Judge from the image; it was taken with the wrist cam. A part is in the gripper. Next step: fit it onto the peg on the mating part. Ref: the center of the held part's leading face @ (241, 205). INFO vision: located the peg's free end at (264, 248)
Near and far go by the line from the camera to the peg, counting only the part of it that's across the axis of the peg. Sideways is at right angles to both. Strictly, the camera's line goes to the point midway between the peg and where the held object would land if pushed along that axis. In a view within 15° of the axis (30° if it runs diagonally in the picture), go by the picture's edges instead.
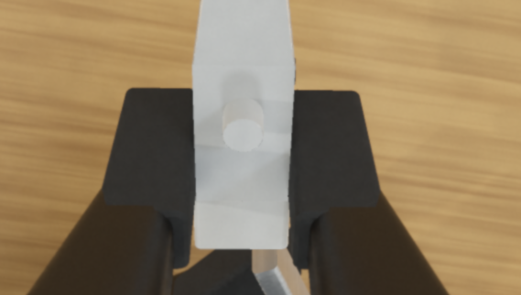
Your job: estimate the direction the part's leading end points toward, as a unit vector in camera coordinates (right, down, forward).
[-0.03, 0.84, 0.54]

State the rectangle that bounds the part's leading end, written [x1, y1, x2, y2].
[194, 165, 287, 250]

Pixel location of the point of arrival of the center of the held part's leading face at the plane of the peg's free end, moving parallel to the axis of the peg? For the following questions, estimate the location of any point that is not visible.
(264, 248)

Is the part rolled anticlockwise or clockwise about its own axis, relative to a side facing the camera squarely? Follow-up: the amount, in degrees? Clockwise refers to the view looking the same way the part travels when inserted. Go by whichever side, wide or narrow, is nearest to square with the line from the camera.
0°

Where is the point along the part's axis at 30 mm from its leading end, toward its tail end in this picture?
(244, 24)

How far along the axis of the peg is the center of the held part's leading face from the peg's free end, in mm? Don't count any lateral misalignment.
10 mm

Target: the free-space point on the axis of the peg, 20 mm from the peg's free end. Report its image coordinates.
(214, 152)

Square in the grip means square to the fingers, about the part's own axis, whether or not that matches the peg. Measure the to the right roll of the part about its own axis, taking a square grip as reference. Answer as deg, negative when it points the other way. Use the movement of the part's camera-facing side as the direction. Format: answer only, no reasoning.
0

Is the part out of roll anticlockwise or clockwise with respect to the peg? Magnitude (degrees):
0°
